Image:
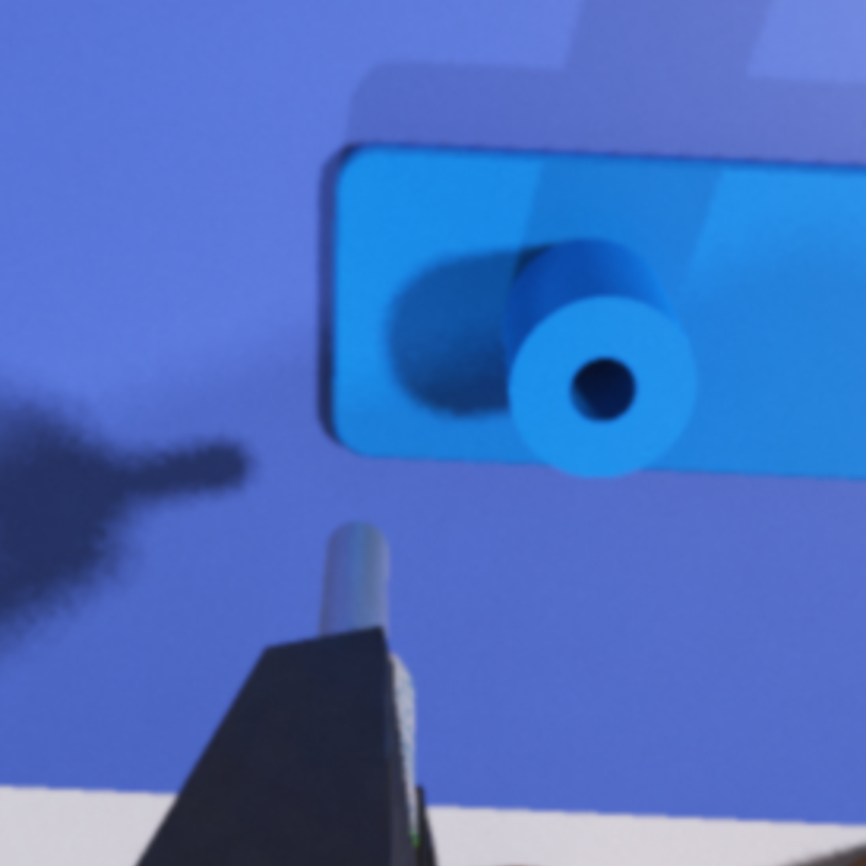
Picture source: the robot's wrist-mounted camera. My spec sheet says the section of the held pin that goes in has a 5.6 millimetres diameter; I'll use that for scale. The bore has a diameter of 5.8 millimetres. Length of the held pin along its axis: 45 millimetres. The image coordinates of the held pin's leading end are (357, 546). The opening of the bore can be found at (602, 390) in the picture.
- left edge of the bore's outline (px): (569, 391)
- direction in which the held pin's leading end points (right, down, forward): [-0.01, -0.53, 0.85]
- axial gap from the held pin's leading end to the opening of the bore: 2 mm
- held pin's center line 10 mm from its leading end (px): (354, 598)
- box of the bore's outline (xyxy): [569, 357, 636, 422]
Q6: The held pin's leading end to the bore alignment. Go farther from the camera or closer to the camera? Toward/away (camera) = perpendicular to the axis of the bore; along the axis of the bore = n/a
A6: closer
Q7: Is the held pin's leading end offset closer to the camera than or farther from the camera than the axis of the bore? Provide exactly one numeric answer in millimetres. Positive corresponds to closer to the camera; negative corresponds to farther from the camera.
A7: -13
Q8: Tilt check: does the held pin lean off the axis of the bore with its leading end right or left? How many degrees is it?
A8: left, 2°
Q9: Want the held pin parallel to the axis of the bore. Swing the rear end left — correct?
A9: yes
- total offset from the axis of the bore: 25 mm
